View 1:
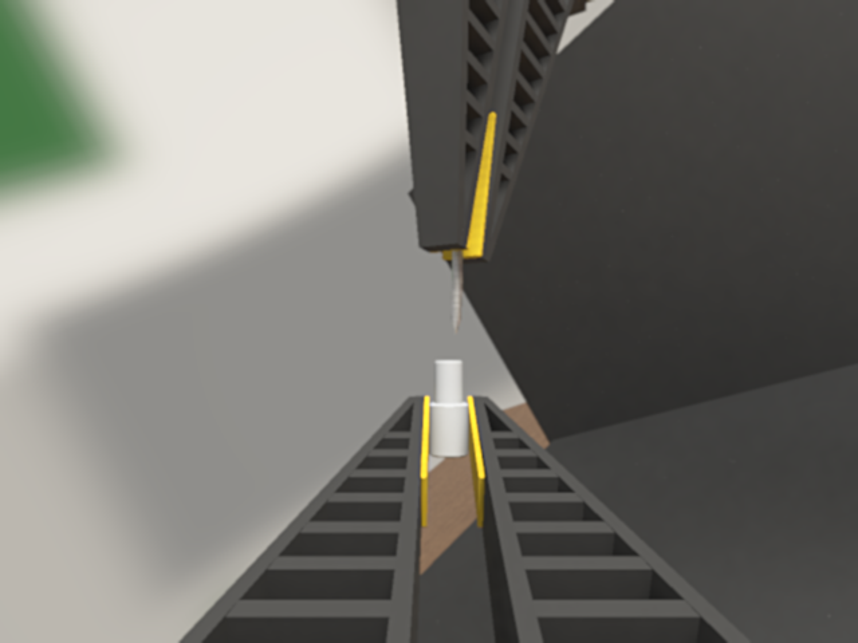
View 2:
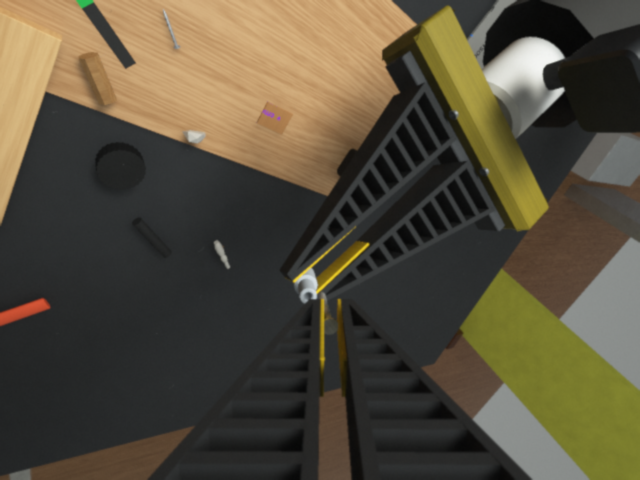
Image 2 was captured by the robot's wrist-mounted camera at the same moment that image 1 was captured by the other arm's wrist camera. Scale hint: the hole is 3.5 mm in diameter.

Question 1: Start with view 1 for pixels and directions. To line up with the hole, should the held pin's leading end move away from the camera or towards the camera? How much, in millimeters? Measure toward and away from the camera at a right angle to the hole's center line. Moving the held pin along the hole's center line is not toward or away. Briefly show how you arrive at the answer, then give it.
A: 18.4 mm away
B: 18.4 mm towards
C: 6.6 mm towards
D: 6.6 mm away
View 1: tip at (455, 333), hole at (448, 360)
View 2: tip at (321, 291), hole at (308, 296)
Let g be the gap along the axis, d the offset away from view 1's camera, and s the offset to the right in view 1
s ≈ 1.8 mm
In view 1 it looks 6.7 mm out along the axis: 1.0 g - 0.02 d = 6.7
In view 2 it looks 5.4 mm across the axis (right is positive): -0.92 d - 0.38 s = 5.4
Solving: g = 6.6 mm, d = -6.6 mm
So: D
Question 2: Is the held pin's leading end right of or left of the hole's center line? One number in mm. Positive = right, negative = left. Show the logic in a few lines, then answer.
Tip at (455, 333), hole at (448, 360)
Gap along the axis ≈ 6.6 mm
Pushed straight in, it lands at (455, 360)
Its miss has a component of 6.9 px right
Scale that way ≈ 3.94 px/mm
Offset = 6.9 / 3.94 = 1.8 mm
So: +1.8
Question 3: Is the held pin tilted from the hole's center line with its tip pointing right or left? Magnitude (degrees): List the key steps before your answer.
Tip at (455, 333)
20 mm back along its center line: (457, 255)
If it were straight, that would be at (455, 255)
The difference has a component of 2.6 px right
At about 3.96 px/mm, that's 2.6 / 3.96 = 0.7 mm
Its back end leans asin(0.7 / 20) = 2° that way, so its tip points left
So: 2° left
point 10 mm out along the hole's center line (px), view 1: (448, 322)
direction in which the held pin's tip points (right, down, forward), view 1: [-0.03, 0.99, -0.10]
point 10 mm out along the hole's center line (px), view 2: (310, 307)
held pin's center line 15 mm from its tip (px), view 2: (325, 308)
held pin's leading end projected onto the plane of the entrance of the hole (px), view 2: (319, 285)
